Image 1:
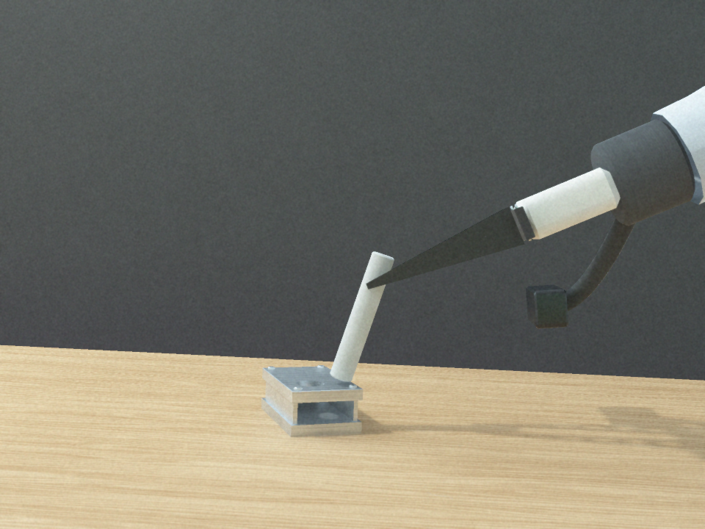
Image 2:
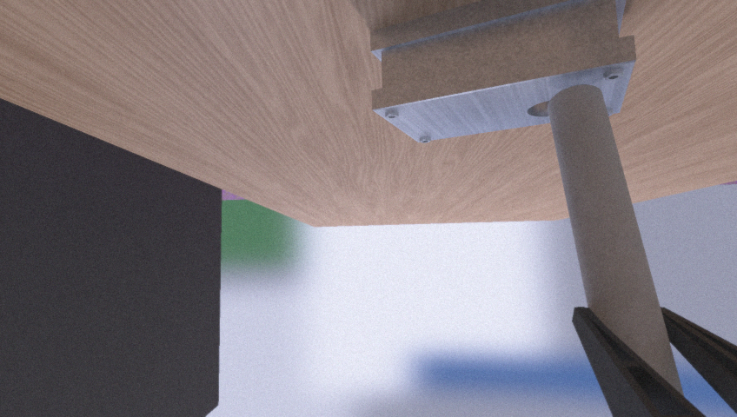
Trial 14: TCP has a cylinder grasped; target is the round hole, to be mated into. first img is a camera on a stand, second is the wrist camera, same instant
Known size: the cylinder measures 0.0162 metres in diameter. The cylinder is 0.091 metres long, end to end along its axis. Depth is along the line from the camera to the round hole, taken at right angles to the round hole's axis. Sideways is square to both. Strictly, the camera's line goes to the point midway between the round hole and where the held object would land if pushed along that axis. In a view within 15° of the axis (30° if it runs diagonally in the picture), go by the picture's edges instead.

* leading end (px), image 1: (340, 378)
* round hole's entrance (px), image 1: (310, 383)
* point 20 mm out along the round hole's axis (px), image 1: (311, 355)
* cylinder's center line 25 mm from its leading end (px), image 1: (352, 344)
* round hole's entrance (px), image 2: (554, 108)
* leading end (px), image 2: (573, 98)
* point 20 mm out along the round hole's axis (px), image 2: (558, 160)
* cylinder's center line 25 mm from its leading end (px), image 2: (589, 167)
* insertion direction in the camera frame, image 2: [-0.02, -0.99, 0.12]
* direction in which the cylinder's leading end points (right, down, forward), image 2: [0.00, -0.92, 0.40]
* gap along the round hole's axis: 4.4 mm
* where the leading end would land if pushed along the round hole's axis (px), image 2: (572, 85)
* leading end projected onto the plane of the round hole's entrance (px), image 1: (340, 384)

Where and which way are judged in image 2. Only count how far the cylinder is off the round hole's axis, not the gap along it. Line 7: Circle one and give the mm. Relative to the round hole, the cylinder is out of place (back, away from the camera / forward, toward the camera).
Forward, toward the camera, 20.2 mm

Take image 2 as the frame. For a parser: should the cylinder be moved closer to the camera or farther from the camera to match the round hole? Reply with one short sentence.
It should be moved farther from the camera.

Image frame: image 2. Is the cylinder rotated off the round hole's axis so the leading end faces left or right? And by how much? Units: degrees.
6° left

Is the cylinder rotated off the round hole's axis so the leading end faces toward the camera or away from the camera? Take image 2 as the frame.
away

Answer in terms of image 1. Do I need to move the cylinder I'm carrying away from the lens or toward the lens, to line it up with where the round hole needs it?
I need to move it toward the lens.

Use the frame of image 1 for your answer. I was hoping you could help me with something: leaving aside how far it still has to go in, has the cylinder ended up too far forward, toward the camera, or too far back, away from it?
back

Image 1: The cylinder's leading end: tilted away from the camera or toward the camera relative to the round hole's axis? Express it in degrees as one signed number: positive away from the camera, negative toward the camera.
1
